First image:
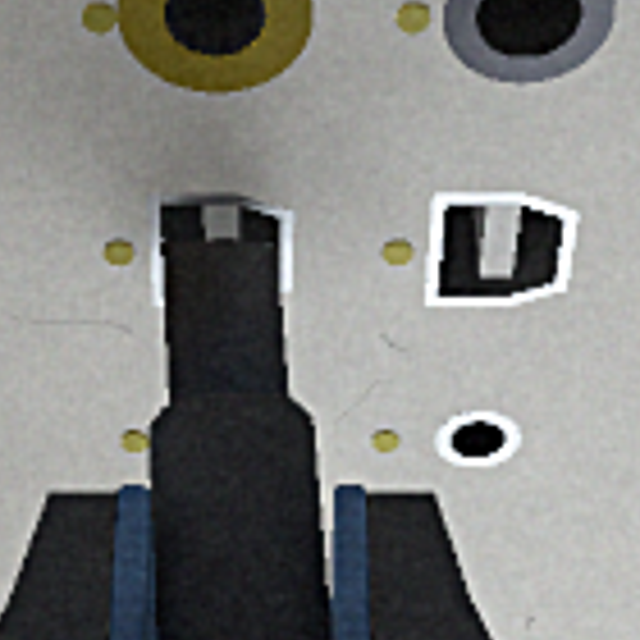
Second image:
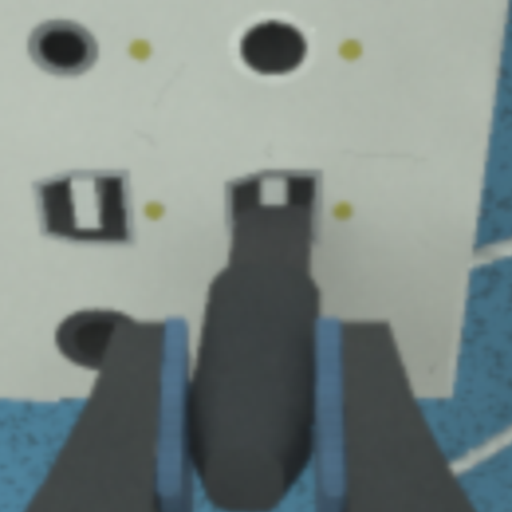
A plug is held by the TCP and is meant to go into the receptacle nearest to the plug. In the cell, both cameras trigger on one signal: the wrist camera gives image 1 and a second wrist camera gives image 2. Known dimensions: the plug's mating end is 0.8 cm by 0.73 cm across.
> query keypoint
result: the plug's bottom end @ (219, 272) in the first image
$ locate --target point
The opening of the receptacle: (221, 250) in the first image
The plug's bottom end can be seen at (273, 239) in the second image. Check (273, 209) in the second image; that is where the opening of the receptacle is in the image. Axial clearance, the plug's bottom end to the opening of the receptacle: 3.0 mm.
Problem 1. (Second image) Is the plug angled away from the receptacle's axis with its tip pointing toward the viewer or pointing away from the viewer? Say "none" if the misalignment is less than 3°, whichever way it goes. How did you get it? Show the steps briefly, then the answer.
Tip at (273, 239)
30 mm back along its center line: (248, 443)
If it were straight, that would be at (273, 493)
The difference has a component of 43.4 px toward the viewer
At about 7.43 px/mm, that's 43.4 / 7.43 = 5.8 mm
Its back end leans asin(5.8 / 30) = 11° that way, so its tip points away from the viewer
Final answer: Away
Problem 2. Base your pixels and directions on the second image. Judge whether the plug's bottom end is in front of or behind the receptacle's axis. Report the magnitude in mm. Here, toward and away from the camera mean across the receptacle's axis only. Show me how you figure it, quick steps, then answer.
The second image: tip at (273, 239), receptacle at (273, 209)
The first image: tip at (219, 272), receptacle at (221, 250)
Let g be the gap along the axis, d the offset away from the second image's camera, and s the offset to the right in the second image
s ≈ 0.0 mm
In the second image it looks 2.8 mm out along the axis: 0.68 g + 0.73 d = 2.8
In the first image it looks 1.4 mm out along the axis: 0.7 g - 0.71 d + 0.02 s = 1.4
Solving: g = 3.0 mm, d = 1.0 mm
Final answer: Behind, 1.0 mm
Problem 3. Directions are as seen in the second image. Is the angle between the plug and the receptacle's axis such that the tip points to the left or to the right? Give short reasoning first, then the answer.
Tip at (273, 239)
30 mm back along its center line: (248, 443)
If it were straight, that would be at (273, 493)
The difference has a component of 24.7 px to the left
At about 12.32 px/mm, that's 24.7 / 12.32 = 2.0 mm
Its back end leans asin(2.0 / 30) = 4° that way, so its tip points to the right
Final answer: Right
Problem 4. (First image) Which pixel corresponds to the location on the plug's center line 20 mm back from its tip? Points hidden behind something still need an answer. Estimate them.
(238, 552)
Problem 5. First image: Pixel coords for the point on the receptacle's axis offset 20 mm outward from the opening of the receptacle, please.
(216, 489)
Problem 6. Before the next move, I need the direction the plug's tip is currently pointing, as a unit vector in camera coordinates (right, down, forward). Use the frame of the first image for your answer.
[-0.07, -0.90, 0.42]
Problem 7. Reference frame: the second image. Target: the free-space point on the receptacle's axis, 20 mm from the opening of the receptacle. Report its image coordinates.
(273, 365)
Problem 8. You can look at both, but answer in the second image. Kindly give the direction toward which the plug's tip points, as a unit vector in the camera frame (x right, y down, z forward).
[0.07, -0.62, 0.78]
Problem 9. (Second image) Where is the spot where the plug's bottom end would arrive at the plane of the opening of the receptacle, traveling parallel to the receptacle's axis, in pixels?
(273, 217)
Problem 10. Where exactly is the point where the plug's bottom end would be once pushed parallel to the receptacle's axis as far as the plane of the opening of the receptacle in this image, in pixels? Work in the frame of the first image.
(220, 238)
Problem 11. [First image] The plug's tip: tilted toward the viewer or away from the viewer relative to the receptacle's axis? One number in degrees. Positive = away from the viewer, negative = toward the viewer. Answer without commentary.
-11
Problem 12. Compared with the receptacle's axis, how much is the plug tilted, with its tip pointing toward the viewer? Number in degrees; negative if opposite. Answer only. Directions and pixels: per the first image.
11
